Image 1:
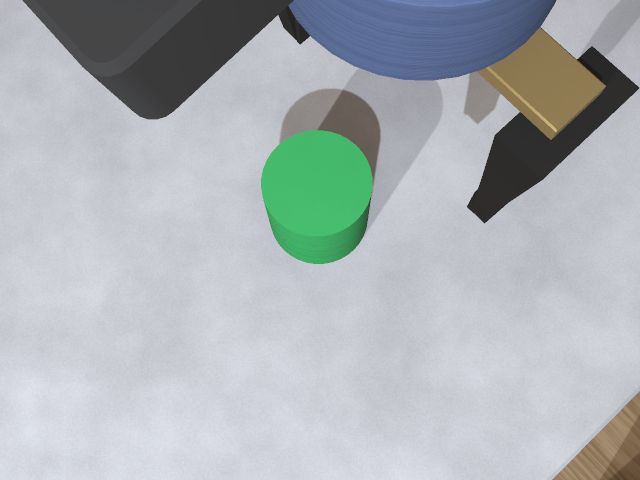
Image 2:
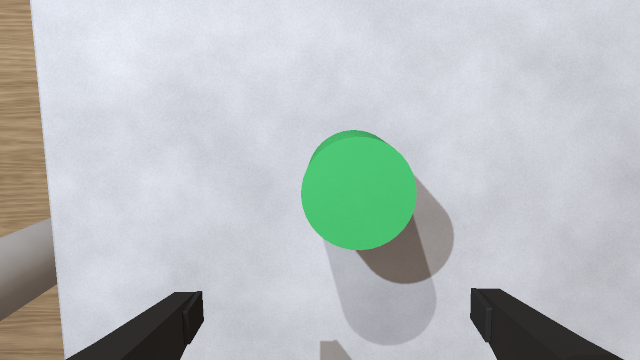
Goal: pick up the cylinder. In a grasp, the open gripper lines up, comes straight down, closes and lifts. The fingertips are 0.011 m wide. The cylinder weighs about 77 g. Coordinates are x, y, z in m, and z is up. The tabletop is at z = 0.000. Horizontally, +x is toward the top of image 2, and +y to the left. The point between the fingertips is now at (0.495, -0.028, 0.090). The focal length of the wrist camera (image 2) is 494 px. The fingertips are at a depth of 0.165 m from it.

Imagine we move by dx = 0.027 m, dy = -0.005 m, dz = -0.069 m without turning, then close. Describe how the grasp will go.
It's held firmly, and lifts cleanly.

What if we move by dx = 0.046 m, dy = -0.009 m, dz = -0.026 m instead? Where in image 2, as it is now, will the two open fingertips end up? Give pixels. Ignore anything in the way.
(240, 160) and (480, 156)

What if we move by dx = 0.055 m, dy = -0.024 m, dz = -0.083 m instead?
(292, 128) and (477, 124)
